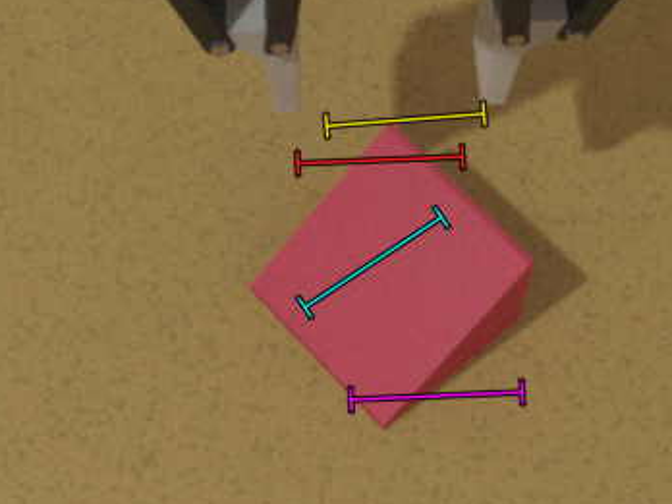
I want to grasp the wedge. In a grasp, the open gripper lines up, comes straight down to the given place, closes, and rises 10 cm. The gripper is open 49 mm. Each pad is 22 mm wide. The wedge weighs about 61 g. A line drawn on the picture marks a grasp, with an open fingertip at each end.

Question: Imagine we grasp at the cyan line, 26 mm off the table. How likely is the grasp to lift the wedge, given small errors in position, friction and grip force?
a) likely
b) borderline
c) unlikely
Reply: c
